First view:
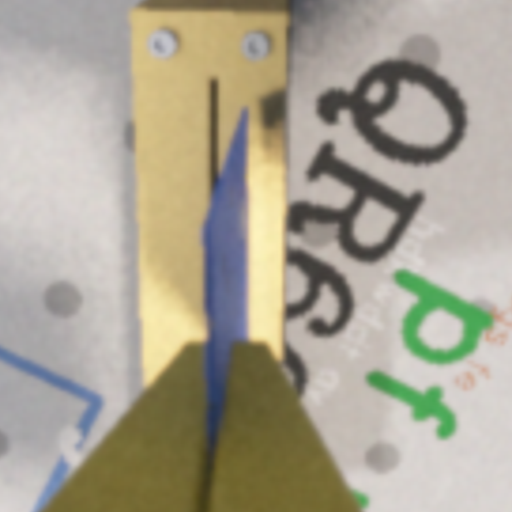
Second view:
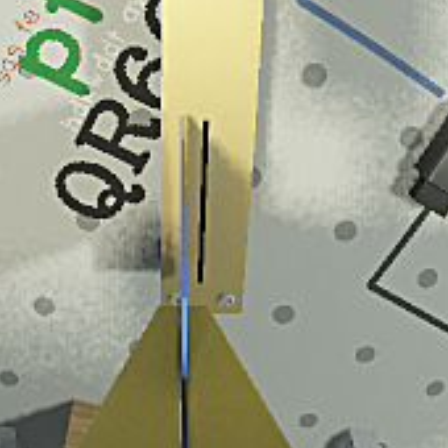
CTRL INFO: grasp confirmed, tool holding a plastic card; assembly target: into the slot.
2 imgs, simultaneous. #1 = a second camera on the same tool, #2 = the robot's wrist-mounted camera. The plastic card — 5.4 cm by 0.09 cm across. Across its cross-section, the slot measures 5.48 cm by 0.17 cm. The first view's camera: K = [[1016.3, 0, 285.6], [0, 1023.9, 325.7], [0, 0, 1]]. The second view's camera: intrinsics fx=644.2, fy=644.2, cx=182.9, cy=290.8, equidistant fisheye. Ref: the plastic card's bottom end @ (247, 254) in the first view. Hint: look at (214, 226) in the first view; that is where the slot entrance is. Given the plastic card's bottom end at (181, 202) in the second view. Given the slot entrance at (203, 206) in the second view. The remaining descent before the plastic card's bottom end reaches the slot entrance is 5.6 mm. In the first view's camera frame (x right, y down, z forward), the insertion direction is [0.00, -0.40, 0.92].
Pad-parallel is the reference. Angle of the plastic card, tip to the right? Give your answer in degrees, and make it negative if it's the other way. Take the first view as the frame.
0
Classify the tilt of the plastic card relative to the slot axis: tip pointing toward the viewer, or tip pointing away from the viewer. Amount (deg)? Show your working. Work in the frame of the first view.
Tip at (247, 254)
30 mm back along its center line: (239, 306)
If it were straight, that would be at (240, 317)
The difference has a component of 10.4 px toward the viewer
At about 5.9 px/mm, that's 10.4 / 5.9 = 1.8 mm
Its rear end leans asin(1.8 / 30) = 3° that way, so its tip points away from the viewer
=> 3° away
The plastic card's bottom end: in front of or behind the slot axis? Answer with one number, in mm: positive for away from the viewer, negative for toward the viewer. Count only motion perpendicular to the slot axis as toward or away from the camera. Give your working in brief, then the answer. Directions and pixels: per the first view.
The first view: tip at (247, 254), slot at (214, 226)
The second view: tip at (181, 202), slot at (203, 206)
Let g be the gap along the axis, d the offset away from the first view's camera, and s the offset to the right in the first view
s ≈ 7.0 mm
In the first view it looks 3.6 mm out along the axis: 0.31 g + 0.95 d - 0.06 s = 3.6
In the second view it looks -1.5 mm out along the axis: 0.41 g - 0.88 d - 0.23 s = -1.5
Solving: g = 5.5 mm, d = 2.4 mm
=> 2.4
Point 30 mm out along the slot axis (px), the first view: (201, 283)
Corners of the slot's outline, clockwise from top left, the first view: (208, 81), (218, 81), (219, 356), (210, 356)
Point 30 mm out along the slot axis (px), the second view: (206, 252)
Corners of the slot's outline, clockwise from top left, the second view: (203, 121), (209, 121), (202, 282), (197, 282)
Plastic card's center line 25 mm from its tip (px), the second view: (182, 246)
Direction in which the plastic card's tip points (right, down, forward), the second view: [-0.01, -0.57, 0.82]
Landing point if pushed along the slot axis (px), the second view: (181, 195)
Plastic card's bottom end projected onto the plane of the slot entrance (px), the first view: (248, 244)
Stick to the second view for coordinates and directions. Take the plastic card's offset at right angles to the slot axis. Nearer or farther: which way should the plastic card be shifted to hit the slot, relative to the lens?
Farther
